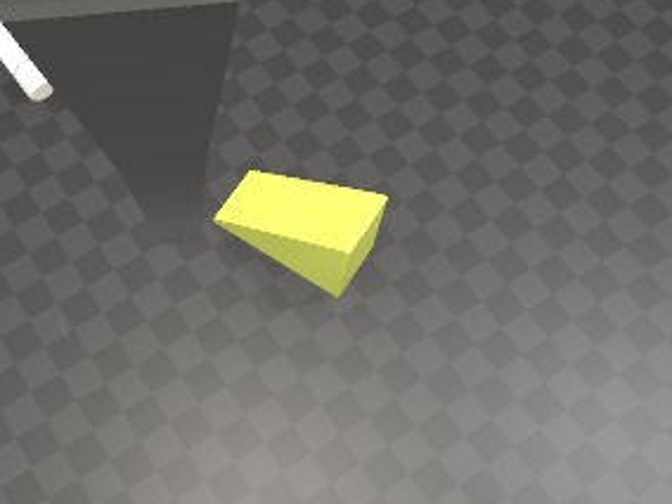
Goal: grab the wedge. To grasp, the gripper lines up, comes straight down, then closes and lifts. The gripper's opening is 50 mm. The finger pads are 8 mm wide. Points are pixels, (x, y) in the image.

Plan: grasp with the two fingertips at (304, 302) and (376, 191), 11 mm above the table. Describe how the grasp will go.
It's held firmly, and lifts cleanly.
